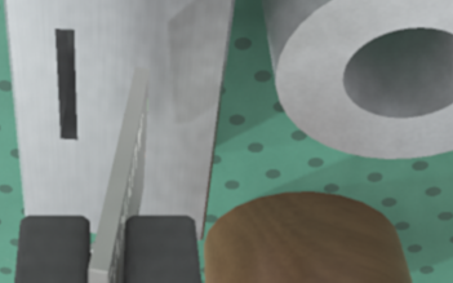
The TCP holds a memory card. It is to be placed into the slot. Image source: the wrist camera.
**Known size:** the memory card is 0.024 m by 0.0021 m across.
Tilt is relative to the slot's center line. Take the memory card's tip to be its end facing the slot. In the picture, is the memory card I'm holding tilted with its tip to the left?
No
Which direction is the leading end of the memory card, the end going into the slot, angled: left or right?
right
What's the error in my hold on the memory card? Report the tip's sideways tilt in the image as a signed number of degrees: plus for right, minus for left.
7°
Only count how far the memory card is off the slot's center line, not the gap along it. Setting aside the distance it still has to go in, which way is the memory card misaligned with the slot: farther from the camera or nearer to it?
Farther
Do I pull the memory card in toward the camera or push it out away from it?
Pull it in toward the camera, 1.1 mm.
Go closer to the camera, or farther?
Closer.
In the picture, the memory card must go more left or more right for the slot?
More left
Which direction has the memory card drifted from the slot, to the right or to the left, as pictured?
It has drifted to the right.
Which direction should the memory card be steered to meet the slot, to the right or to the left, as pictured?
It should be steered to the left.
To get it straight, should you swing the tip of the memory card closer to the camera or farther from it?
closer
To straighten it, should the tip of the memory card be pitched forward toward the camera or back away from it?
The tip should be pitched forward toward the camera.
